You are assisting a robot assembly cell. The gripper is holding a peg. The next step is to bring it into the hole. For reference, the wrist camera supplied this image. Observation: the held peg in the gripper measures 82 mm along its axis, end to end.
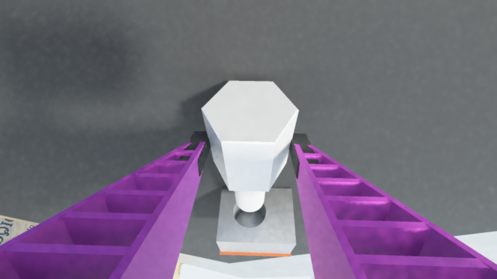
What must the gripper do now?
It's lined up and straight, so guide it straight in.
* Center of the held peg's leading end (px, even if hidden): (249, 199)
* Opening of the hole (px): (249, 211)
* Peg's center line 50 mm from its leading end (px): (249, 157)
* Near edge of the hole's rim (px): (249, 227)
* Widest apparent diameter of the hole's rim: 33 px
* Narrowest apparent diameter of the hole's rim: 32 px
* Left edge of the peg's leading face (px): (239, 199)
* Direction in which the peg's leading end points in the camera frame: [0.01, 0.59, 0.81]
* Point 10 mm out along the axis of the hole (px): (249, 205)
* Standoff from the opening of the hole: 17.8 mm
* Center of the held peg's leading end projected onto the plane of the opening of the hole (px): (249, 209)
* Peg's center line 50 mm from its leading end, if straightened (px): (250, 157)
